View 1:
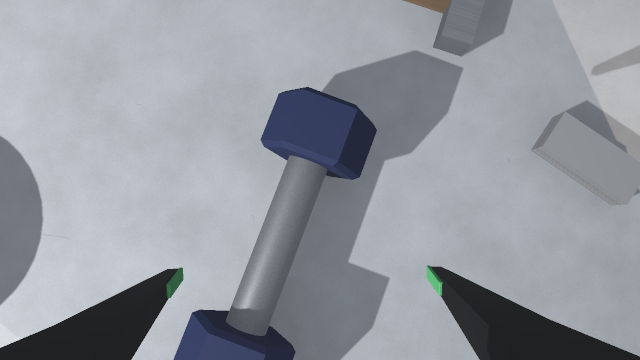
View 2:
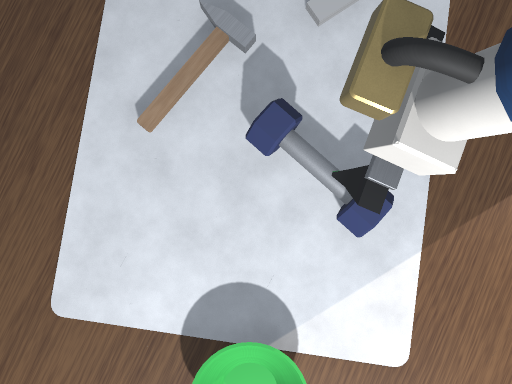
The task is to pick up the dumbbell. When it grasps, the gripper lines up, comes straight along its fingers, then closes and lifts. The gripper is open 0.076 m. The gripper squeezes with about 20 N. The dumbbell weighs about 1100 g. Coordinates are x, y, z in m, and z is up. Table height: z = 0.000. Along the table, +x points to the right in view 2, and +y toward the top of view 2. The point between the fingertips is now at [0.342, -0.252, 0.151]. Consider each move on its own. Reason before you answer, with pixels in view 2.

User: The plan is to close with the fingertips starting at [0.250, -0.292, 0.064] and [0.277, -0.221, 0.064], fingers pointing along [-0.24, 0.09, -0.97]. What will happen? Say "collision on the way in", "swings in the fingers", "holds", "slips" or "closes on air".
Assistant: Open fingertips: [245, 187] and [271, 120]
Their height above the table: 0.064 m
Way in: clear.
Between the pads: nothing. They close 0.010 m short of it.
Answer: closes on air

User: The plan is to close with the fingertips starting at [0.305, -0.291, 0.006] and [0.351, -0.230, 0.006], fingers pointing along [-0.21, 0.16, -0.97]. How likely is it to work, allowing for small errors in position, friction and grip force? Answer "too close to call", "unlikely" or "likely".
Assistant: Open fingertips: [294, 191] and [333, 139]
Their height above the table: 0.006 m
Way in: clear.
The fingers overlap it by 0.035 m from their tips.
Width at the pads: 0.022 m
Once gripped, the pads press on it about 5° from head-on.
Weight: about 1100 g
Center of mass: [319, 166]
The pads can hold that.
Answer: likely
